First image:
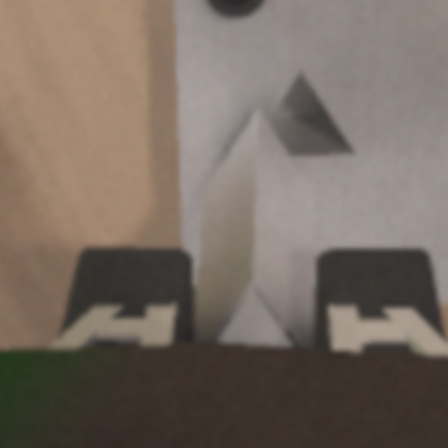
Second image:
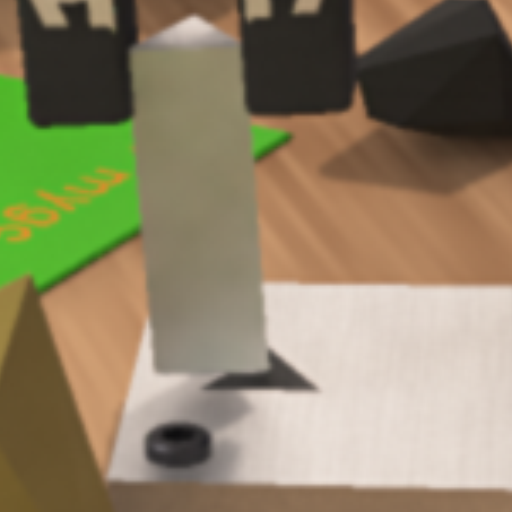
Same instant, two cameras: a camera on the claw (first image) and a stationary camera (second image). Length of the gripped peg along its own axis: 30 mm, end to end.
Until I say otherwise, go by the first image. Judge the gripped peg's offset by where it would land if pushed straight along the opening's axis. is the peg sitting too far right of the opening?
no

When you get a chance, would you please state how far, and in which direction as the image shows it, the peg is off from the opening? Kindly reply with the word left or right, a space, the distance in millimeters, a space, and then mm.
left 4.3 mm

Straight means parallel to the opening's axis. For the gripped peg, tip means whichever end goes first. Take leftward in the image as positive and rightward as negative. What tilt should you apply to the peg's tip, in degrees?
3°

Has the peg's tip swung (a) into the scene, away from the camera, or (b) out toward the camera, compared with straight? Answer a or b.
a

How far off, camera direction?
1.8 mm too far from the camera.

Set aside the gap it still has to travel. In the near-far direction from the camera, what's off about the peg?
It's too far from the camera.

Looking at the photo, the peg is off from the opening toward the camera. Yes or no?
No
